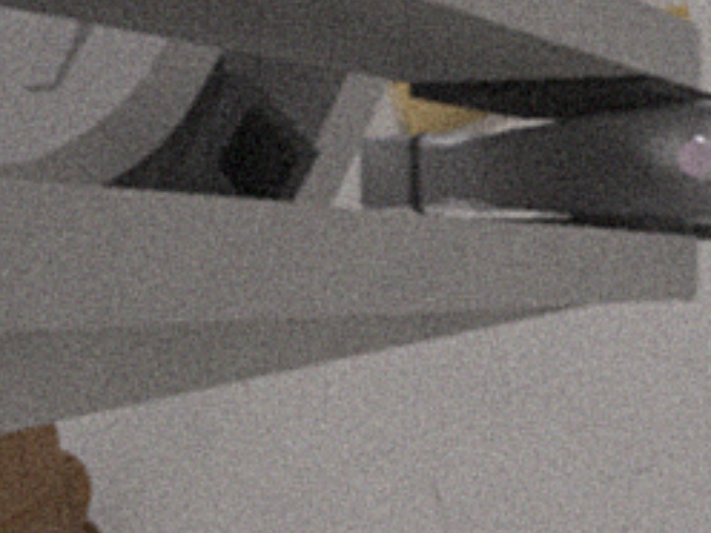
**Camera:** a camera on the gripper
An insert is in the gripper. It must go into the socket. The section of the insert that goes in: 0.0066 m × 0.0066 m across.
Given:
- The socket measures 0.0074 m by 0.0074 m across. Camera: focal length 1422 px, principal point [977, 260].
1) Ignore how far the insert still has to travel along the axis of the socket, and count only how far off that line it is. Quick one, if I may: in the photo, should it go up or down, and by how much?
Up, 1.5 mm
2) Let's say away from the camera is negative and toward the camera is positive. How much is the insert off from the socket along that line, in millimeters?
-1.6 mm
